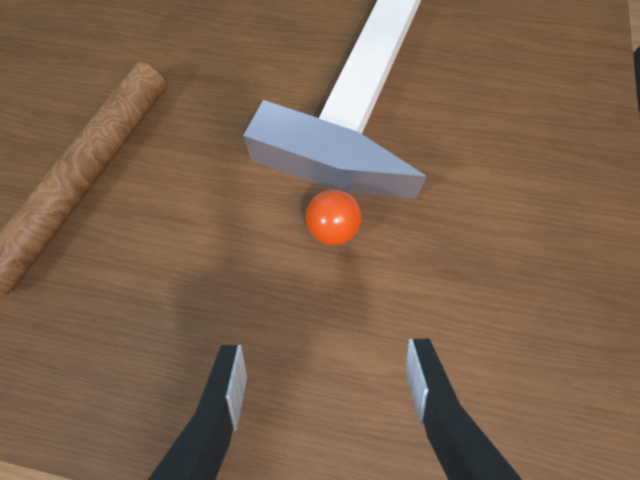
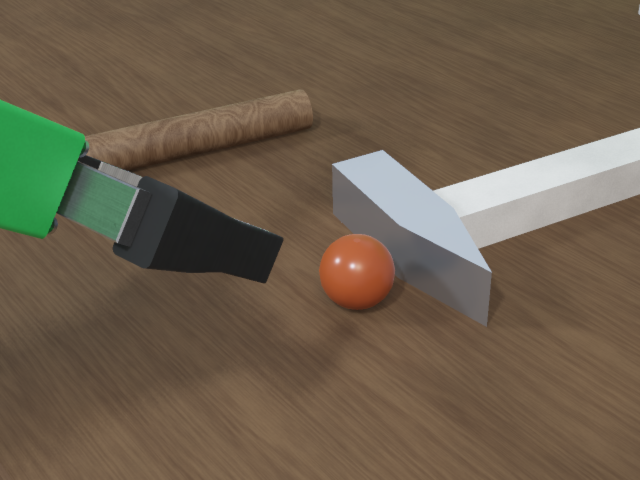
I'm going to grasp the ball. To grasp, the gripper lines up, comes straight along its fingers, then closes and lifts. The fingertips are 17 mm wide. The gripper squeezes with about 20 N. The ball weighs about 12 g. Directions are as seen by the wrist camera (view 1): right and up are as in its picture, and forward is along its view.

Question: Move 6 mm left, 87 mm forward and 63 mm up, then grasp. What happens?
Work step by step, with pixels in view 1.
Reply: Open fingertips: (263, 209) and (364, 205)
Their height above the table: 25 mm
Way in: clear.
The fingers overlap it by 14 mm from their tips.
Width at the pads: 31 mm
Once gripped, the pads press on it about 15° from head-on.
Weight: about 12 g
Center of mass: (333, 217)
The pads can hold that.
Answer: It's held firmly, and lifts cleanly.
